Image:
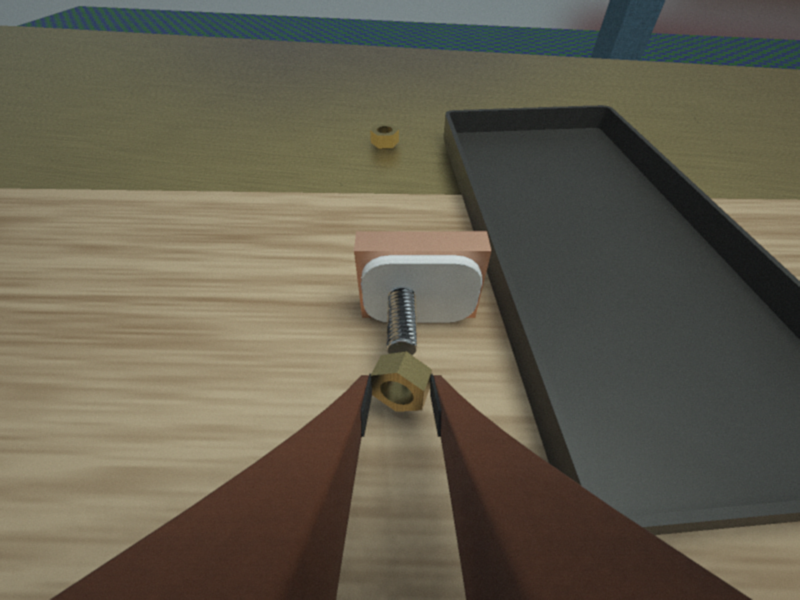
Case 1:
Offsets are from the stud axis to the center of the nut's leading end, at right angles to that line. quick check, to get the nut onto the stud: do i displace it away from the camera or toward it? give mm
toward the camera, 1.4 mm
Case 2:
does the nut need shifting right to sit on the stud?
no
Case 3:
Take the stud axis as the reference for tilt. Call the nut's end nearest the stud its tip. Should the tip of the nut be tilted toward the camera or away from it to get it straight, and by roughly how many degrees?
Toward the camera, 9°
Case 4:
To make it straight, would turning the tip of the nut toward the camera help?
Yes
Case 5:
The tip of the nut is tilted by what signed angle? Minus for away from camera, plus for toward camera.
-9°
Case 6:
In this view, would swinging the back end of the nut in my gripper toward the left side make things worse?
Yes
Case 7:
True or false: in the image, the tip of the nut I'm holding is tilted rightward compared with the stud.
True
